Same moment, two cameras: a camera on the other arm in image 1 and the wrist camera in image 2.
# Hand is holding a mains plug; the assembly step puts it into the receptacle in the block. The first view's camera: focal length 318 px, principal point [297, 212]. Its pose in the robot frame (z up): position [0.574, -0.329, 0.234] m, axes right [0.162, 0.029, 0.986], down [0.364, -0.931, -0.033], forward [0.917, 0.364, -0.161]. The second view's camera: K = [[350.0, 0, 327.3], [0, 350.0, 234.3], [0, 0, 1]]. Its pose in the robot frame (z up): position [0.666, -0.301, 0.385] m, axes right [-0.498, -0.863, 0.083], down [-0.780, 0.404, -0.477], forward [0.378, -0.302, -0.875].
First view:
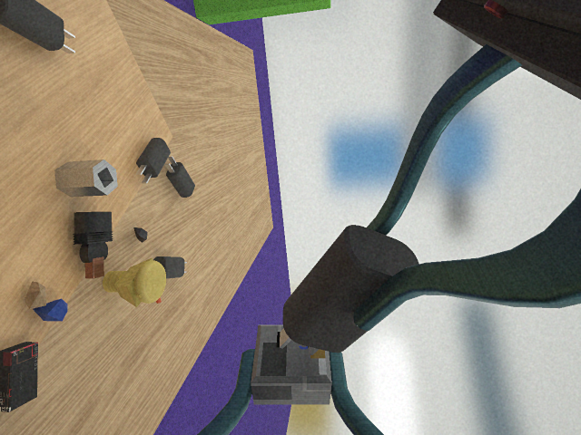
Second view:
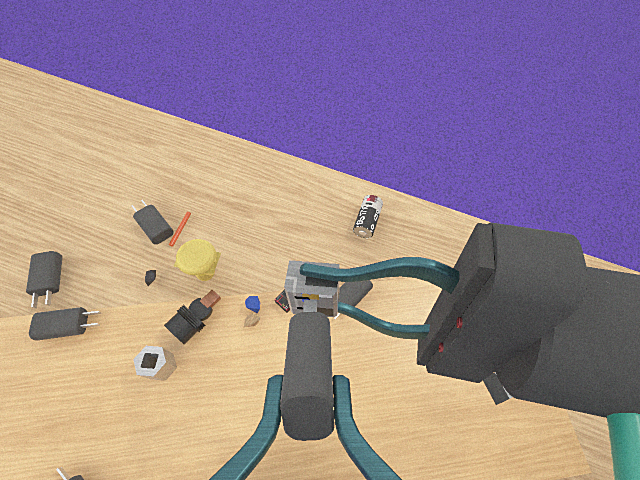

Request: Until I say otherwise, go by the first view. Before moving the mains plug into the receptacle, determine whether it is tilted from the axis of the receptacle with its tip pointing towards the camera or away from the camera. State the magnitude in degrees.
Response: Away, 8°

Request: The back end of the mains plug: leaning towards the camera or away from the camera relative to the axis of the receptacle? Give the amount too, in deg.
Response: Towards, 8°
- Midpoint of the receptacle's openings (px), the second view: [303, 303]
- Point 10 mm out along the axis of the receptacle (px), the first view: [295, 323]
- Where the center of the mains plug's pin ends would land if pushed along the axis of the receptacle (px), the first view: [295, 349]
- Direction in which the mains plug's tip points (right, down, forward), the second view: [-0.02, -0.47, 0.88]
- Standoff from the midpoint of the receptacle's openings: 3 mm
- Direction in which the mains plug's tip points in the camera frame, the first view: [-0.44, 0.68, 0.58]
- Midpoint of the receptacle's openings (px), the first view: [295, 339]
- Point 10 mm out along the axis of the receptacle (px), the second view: [300, 322]
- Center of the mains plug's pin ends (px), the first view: [295, 344]
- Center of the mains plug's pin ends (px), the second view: [311, 310]

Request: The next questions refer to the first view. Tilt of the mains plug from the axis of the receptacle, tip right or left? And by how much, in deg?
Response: Left, 26°

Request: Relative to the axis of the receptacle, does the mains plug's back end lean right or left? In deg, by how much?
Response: Right, 26°
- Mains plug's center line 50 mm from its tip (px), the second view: [308, 397]

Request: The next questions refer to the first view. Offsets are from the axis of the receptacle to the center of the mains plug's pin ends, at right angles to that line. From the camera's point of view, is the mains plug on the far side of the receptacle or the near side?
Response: The near side

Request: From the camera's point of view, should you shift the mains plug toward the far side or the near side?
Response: The far side
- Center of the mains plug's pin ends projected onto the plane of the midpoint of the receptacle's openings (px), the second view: [312, 304]

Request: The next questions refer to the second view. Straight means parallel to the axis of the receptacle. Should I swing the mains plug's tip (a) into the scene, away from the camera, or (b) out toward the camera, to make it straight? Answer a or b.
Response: b

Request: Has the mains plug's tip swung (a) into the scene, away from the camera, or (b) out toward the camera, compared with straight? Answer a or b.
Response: a
